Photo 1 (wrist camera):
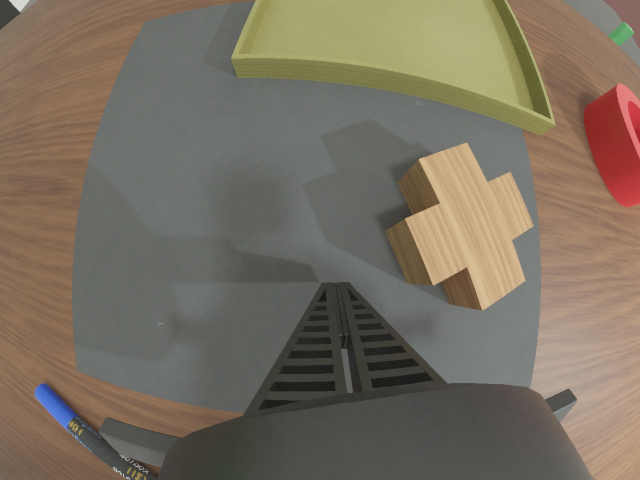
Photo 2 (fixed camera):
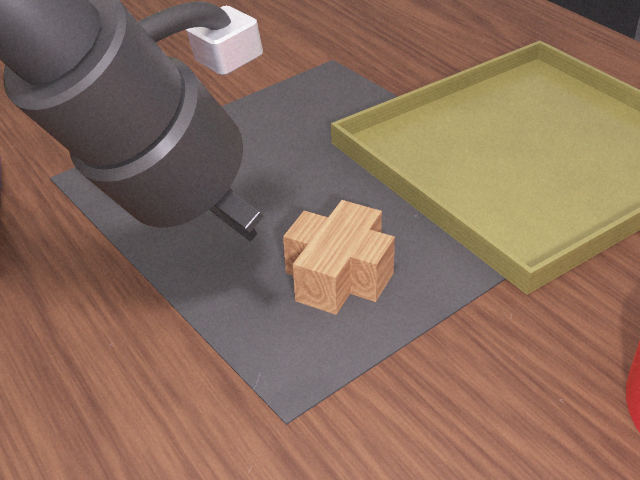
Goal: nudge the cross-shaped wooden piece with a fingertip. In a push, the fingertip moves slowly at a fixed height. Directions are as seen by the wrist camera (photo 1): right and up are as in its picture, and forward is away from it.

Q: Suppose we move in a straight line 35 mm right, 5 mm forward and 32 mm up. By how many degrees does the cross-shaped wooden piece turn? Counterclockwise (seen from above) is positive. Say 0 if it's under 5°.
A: -10

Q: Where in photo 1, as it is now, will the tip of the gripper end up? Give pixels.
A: (406, 220)

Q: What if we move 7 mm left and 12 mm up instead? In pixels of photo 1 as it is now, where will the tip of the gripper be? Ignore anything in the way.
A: (320, 262)
